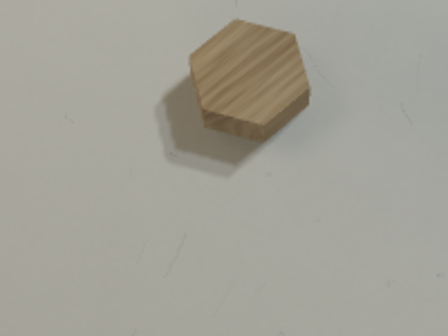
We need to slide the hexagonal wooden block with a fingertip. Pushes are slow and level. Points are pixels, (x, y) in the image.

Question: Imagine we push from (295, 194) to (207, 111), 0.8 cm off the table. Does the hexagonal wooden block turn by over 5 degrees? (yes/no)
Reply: yes
